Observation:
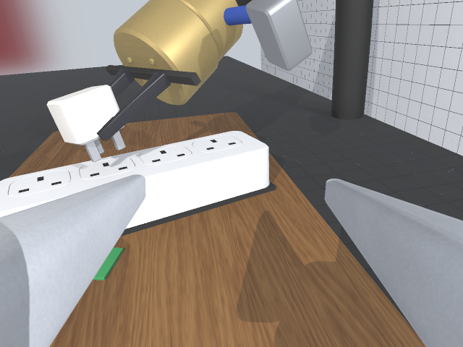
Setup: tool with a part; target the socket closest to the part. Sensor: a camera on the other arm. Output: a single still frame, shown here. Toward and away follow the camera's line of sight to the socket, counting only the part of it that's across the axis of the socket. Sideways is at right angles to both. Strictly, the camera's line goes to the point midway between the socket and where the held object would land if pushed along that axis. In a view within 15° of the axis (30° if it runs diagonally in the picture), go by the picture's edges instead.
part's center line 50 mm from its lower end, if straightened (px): [90, 91]
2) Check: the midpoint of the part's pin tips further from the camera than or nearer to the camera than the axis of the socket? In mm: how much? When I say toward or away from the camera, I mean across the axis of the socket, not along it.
Hard to tell from this view: probably between 2.0 mm nearer and 9.0 mm further. A closer look or another angle would help.
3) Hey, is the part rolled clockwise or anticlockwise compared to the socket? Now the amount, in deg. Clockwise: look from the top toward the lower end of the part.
anticlockwise, 19 degrees
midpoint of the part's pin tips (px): [104, 153]
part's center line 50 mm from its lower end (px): [77, 93]
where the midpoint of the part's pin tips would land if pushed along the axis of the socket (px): [107, 167]
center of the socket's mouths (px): [107, 167]
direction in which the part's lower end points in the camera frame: [0.25, 0.88, 0.40]
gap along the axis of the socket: 12.3 mm
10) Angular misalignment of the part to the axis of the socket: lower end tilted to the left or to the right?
right
